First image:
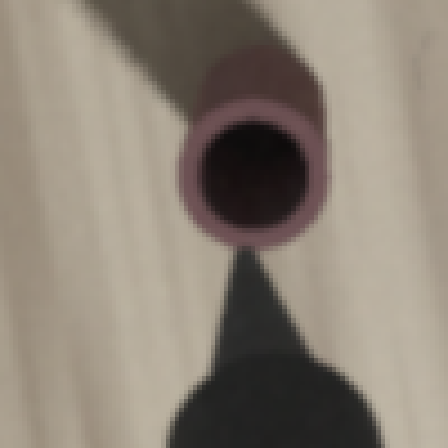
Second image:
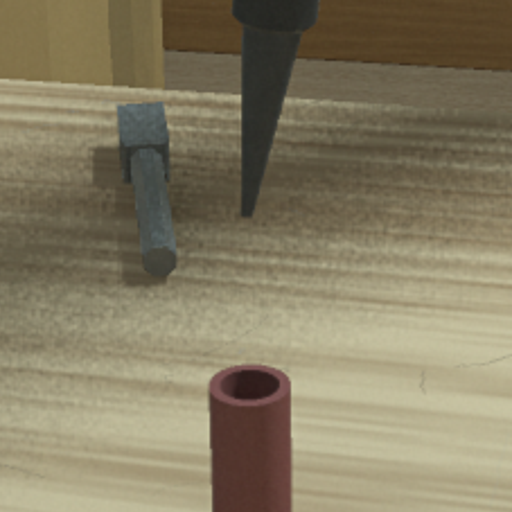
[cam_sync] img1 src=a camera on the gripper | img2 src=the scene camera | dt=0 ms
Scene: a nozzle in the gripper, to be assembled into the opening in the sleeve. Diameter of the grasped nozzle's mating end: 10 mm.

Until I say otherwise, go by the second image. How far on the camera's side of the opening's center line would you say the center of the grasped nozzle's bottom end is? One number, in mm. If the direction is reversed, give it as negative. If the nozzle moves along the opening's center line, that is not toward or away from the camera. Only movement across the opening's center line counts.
0
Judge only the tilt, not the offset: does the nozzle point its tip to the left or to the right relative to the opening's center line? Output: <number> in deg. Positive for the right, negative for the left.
-8.1
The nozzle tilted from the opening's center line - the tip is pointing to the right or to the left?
Left
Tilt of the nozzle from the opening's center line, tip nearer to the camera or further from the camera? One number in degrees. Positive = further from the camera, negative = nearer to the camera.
-1.2
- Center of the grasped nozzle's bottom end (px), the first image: (245, 258)
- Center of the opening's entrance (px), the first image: (253, 175)
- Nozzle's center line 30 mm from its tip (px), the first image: (268, 420)
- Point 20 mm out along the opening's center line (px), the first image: (248, 222)
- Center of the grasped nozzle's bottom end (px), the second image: (246, 215)
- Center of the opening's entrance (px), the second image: (249, 384)
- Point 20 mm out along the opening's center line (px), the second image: (247, 282)
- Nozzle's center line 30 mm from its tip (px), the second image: (269, 46)
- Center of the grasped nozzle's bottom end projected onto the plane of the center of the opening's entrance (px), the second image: (250, 384)
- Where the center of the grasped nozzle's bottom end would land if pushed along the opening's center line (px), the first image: (254, 176)
